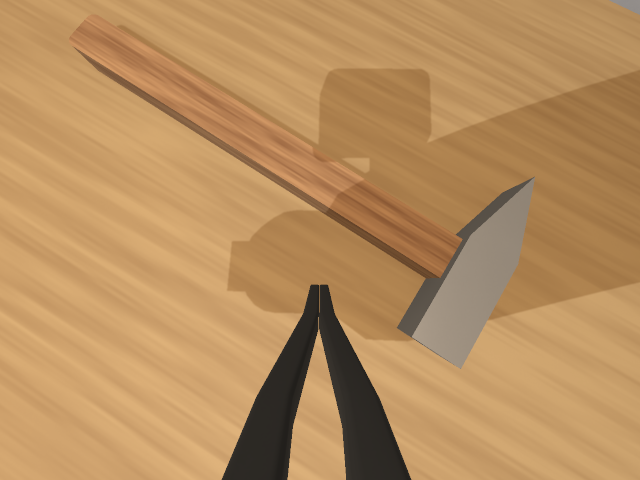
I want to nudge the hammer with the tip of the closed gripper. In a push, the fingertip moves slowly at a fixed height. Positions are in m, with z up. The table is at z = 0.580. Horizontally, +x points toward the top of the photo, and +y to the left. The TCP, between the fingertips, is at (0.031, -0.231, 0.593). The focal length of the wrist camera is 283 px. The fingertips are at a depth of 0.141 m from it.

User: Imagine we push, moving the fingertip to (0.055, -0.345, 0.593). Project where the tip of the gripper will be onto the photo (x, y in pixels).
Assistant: (541, 244)

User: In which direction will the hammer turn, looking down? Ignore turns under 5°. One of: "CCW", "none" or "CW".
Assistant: CCW
